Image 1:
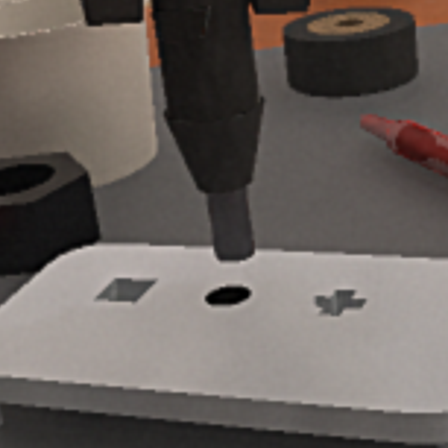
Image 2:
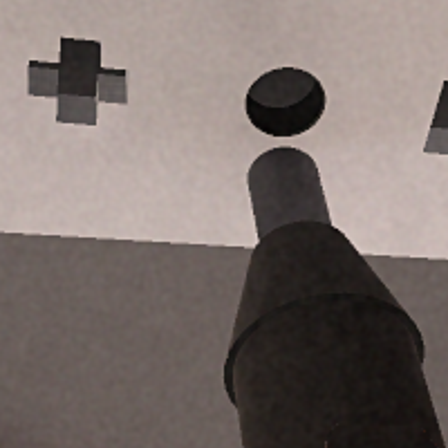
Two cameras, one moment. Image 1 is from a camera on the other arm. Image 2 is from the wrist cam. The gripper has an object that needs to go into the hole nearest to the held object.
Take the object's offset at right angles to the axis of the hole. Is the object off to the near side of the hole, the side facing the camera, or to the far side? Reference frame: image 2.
far
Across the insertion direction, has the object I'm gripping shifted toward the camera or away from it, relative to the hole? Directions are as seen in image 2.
It has shifted away from the camera.
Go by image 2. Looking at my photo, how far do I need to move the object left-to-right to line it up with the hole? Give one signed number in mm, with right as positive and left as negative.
+1.9 mm
